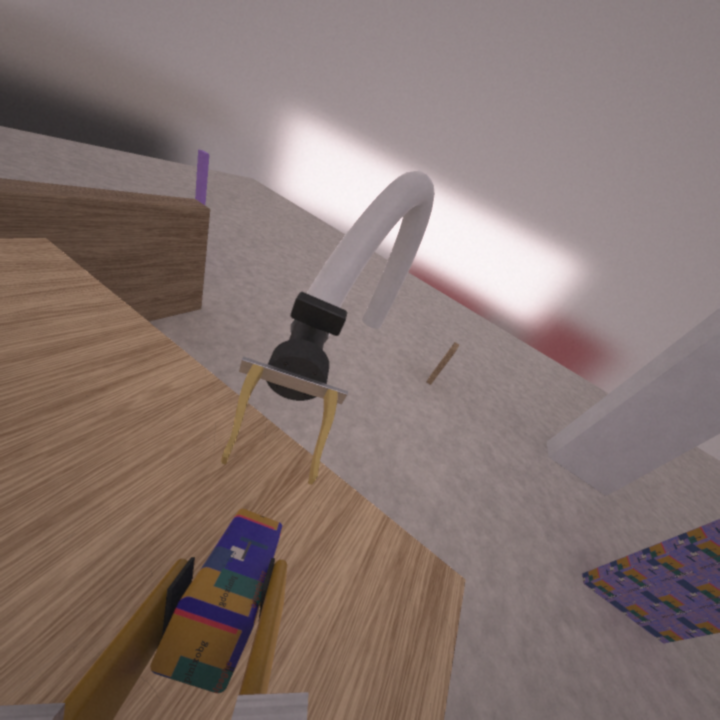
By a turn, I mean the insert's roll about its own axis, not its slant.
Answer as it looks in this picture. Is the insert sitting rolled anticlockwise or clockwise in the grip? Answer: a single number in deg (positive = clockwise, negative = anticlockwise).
19
